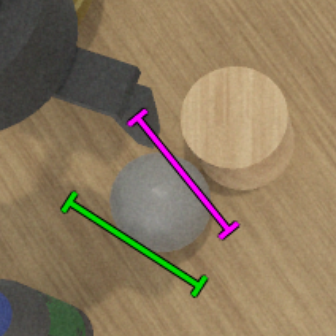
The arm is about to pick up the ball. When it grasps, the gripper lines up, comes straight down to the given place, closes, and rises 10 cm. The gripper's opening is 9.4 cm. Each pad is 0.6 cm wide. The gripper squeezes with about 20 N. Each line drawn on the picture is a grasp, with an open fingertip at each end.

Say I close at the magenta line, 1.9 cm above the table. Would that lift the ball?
No.
